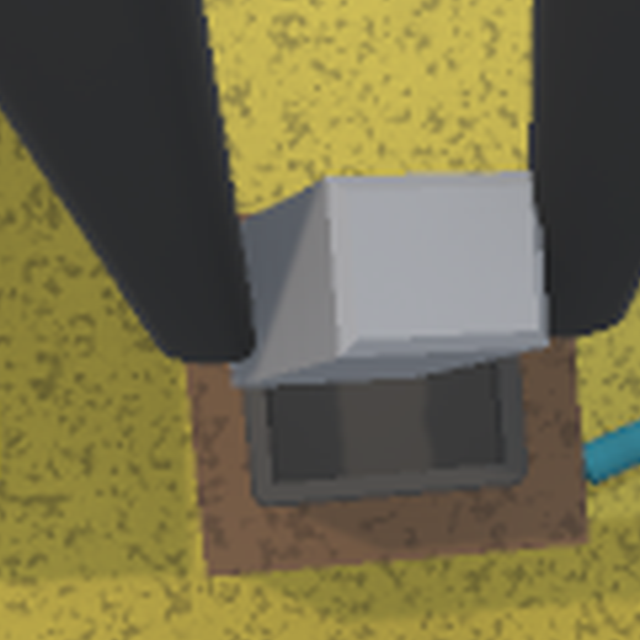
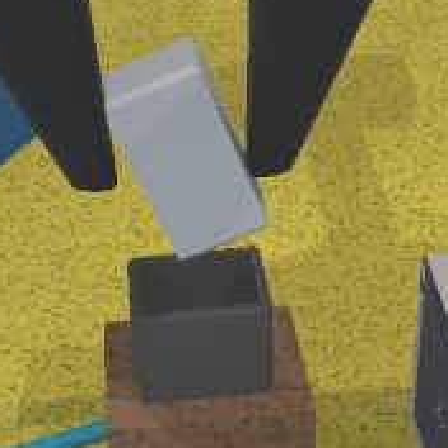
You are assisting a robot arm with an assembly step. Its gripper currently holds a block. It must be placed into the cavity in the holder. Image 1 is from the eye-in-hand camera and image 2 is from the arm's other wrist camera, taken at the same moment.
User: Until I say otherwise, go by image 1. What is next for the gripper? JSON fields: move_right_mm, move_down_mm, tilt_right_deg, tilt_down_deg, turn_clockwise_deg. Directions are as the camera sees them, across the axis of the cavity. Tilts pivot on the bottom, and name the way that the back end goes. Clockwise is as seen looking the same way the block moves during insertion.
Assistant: {"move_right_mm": 4.8, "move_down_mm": 4.6, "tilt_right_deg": -19, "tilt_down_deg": 2, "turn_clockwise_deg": -1}
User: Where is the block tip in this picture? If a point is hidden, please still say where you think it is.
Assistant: (315, 307)
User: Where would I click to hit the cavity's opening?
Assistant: (380, 376)
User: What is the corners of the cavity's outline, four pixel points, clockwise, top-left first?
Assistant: (255, 287), (489, 266), (504, 463), (273, 484)
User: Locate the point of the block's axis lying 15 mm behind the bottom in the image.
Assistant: (378, 285)
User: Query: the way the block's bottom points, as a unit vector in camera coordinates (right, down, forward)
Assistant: [-0.32, -0.11, 0.94]
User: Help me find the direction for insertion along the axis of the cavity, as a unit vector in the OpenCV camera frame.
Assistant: [0.01, -0.16, 0.99]
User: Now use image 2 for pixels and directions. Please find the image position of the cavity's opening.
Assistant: (197, 281)
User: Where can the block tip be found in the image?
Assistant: (223, 227)
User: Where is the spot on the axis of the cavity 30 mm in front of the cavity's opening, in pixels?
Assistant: (184, 110)
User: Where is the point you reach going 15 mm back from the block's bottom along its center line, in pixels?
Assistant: (184, 147)
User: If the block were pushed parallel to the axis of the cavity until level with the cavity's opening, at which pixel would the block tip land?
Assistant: (226, 295)
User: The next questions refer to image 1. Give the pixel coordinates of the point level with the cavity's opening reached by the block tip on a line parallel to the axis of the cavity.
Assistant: (320, 318)
